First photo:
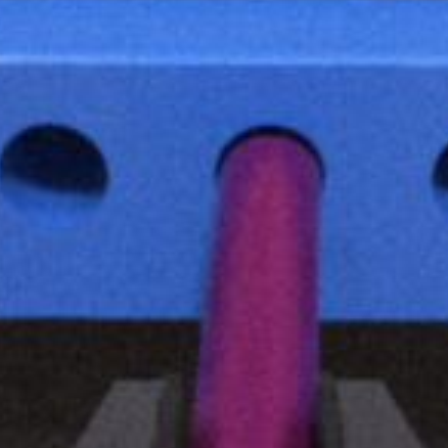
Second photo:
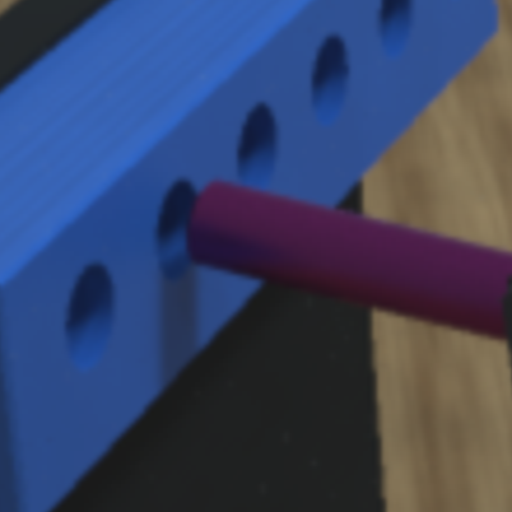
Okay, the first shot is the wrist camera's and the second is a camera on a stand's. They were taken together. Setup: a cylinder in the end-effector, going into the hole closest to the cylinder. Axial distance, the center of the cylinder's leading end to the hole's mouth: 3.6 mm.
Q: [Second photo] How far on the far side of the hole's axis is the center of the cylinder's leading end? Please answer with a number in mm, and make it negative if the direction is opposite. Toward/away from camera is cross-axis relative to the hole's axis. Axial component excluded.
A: -0.6
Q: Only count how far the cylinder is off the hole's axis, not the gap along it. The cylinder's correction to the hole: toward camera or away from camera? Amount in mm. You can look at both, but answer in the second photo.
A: Away from camera, 0.6 mm.
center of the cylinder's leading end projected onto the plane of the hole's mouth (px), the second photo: (177, 218)
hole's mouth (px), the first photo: (269, 177)
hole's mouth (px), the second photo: (178, 229)
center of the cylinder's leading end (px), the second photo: (203, 221)
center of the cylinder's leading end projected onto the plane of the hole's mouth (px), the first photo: (270, 164)
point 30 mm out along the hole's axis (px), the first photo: (268, 299)
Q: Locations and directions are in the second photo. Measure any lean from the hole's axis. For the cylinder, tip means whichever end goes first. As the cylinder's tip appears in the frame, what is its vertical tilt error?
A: Tip tilted up
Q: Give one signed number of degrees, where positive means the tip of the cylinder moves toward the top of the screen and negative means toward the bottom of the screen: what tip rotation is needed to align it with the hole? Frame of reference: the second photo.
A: -8
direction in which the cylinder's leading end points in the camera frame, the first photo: [0.05, -0.53, 0.85]
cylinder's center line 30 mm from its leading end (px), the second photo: (423, 275)
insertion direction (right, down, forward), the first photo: [0.02, -0.41, 0.91]
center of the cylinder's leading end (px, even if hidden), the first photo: (270, 177)
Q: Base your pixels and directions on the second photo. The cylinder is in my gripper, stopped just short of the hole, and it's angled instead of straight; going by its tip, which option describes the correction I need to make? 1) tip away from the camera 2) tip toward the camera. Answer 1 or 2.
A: 1
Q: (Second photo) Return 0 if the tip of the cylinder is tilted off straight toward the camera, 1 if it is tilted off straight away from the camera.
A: 0
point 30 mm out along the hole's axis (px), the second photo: (399, 252)
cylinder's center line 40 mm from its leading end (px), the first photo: (255, 410)
